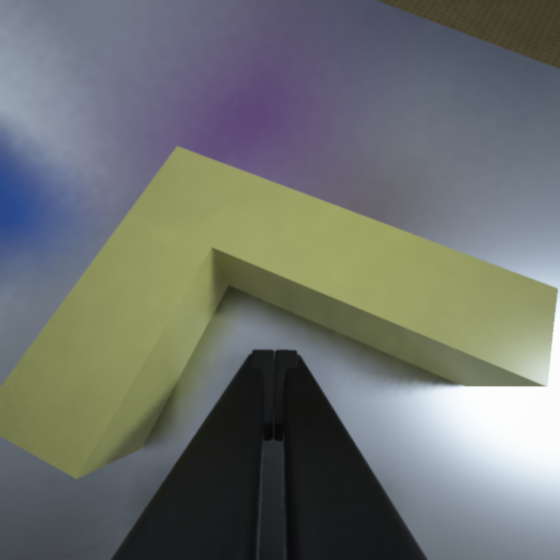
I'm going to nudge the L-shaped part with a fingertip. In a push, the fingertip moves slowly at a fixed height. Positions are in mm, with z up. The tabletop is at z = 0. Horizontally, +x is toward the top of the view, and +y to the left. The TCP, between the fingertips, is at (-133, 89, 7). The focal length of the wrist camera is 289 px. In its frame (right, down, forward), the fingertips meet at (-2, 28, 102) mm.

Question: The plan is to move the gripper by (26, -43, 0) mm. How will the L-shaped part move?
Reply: It slides, and turns counterclockwise by about 15° (seen from above).
